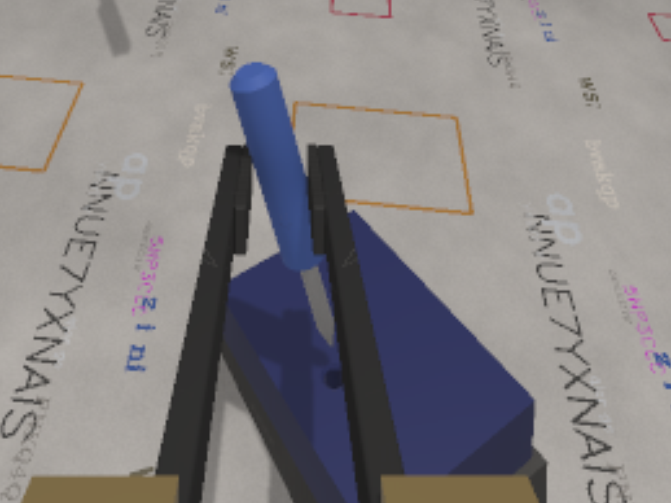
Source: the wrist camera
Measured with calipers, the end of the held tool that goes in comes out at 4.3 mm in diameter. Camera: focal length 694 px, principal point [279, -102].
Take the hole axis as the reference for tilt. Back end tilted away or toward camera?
away
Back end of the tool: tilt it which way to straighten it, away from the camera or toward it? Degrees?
Toward the camera, 5°
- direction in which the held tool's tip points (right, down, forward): [0.25, 0.93, 0.26]
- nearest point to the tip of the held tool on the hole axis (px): [332, 356]
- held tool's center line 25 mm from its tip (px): [308, 265]
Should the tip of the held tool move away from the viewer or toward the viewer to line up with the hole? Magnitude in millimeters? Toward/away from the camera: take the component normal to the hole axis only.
3 mm toward
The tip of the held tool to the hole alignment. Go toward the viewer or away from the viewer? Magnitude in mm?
3 mm toward
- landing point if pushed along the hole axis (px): [333, 364]
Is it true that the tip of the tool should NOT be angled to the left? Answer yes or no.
no
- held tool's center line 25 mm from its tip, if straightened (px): [325, 270]
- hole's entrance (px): [334, 376]
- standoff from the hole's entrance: 7 mm
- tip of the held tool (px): [331, 345]
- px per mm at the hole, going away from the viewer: 4.0
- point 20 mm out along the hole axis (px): [329, 318]
